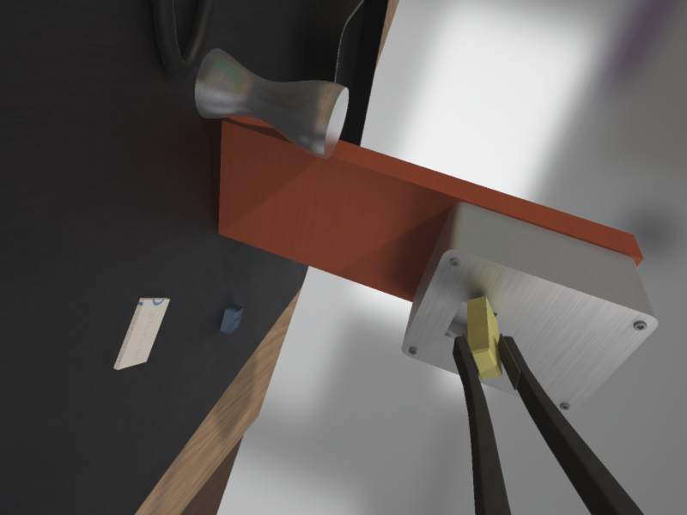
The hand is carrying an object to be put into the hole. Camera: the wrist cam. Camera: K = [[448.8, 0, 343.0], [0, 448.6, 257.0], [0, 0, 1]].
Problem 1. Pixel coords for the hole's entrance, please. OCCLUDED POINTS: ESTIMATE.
[469, 324]

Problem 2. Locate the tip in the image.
[482, 310]

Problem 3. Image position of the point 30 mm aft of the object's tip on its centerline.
[485, 364]

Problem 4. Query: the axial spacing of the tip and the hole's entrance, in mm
2 mm

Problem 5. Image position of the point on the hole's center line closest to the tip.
[469, 327]

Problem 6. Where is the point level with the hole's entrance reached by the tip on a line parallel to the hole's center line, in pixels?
[482, 307]

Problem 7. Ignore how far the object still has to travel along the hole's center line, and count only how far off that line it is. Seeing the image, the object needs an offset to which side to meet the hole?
The left

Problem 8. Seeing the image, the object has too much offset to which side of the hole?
The right

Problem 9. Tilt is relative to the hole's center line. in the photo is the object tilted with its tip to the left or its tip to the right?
left

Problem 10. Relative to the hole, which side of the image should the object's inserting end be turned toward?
Right

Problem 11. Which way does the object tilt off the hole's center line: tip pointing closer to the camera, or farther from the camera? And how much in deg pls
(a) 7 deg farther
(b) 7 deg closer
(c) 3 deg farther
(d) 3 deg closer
c

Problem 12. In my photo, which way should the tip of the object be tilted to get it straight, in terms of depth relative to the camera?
Toward the camera

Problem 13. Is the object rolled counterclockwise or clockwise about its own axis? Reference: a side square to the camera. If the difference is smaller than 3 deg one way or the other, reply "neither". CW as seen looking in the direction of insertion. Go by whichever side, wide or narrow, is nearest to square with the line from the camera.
Counterclockwise

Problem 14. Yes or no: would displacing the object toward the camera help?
No

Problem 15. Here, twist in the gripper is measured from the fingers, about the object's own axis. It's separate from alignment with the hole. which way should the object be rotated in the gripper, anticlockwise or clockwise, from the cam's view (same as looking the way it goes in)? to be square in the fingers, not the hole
clockwise

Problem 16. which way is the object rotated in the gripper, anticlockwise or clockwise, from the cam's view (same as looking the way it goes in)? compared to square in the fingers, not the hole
anticlockwise

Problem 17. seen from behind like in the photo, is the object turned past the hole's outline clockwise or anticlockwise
anticlockwise

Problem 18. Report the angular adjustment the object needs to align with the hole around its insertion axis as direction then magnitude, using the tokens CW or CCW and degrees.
CW 41
